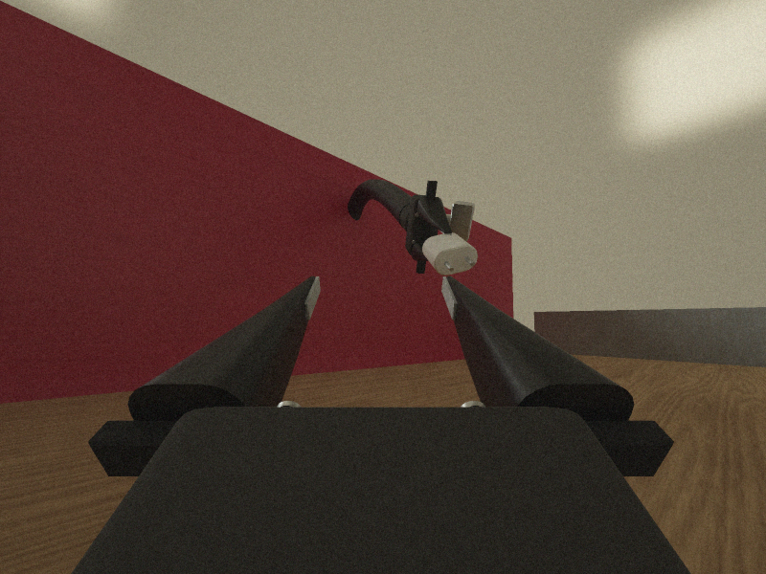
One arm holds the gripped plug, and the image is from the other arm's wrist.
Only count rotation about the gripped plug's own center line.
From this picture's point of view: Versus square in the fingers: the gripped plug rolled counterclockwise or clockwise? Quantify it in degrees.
counterclockwise, 16.2 degrees
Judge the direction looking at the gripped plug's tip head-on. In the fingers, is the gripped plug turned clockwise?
no
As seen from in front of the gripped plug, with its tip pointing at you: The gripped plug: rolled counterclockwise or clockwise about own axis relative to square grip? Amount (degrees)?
counterclockwise, 16.2 degrees
